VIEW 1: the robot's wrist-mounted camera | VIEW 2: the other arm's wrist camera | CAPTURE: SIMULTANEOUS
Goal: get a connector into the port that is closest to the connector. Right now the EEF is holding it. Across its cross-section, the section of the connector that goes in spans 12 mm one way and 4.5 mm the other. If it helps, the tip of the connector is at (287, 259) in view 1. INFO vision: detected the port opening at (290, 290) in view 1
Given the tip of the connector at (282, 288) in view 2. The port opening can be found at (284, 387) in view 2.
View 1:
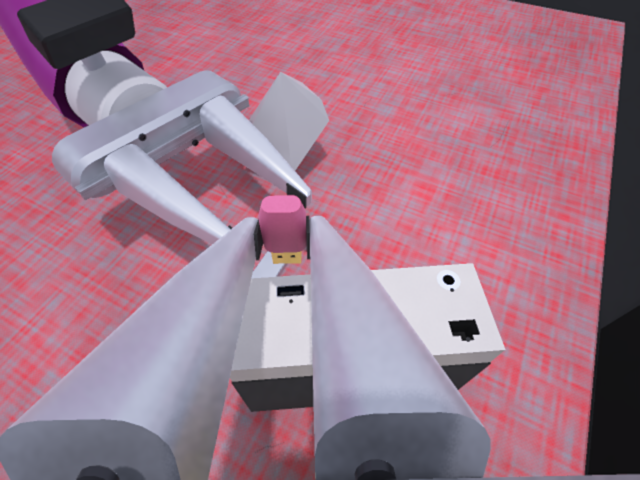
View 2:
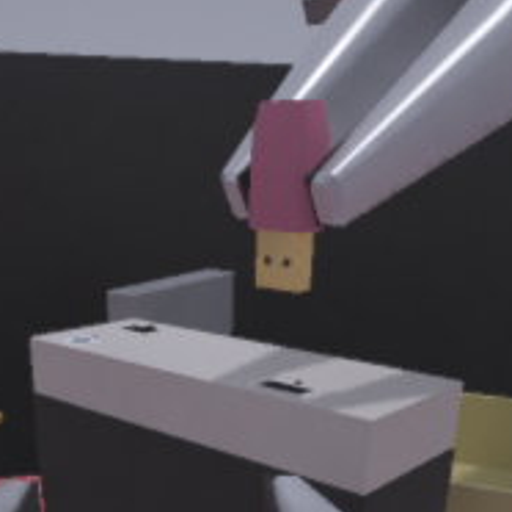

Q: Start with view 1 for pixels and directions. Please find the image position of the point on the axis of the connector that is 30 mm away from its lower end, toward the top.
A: (282, 214)

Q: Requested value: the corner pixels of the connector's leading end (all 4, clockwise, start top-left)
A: (273, 255), (301, 254), (301, 263), (272, 264)

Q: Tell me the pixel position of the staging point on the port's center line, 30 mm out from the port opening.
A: (286, 256)

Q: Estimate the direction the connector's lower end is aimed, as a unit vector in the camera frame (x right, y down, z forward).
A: [0.01, 0.58, 0.82]

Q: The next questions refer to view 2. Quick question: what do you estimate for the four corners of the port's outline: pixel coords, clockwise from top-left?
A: (256, 384), (270, 380), (313, 390), (300, 394)

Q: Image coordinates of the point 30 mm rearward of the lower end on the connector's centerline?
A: (290, 134)

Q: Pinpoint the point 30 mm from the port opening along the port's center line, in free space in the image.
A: (292, 252)

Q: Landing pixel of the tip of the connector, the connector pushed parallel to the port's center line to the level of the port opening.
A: (276, 389)

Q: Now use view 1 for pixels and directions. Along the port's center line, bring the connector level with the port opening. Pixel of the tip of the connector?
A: (290, 285)

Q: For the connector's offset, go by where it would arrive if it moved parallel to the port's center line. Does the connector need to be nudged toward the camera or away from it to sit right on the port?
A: Toward it

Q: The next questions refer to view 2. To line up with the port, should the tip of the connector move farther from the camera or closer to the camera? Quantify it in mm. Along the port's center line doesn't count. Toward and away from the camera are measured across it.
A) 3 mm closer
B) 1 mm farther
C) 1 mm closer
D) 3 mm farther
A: D

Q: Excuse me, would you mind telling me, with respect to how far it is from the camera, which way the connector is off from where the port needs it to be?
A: Too near the camera
